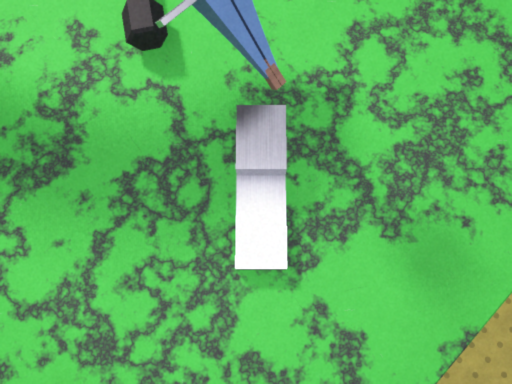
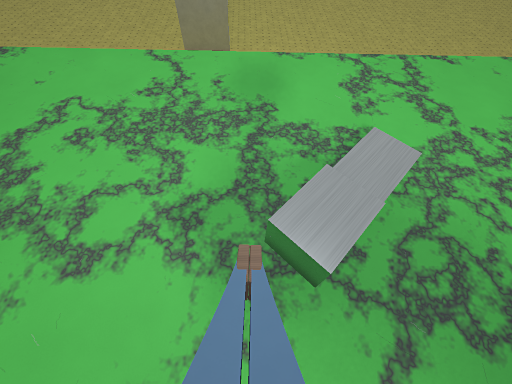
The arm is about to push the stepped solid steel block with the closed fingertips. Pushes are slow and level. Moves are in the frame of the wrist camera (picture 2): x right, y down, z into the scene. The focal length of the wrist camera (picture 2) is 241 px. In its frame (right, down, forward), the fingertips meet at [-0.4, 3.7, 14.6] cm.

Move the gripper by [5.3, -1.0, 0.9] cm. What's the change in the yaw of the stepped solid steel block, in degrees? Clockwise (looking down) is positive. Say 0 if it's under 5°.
-12
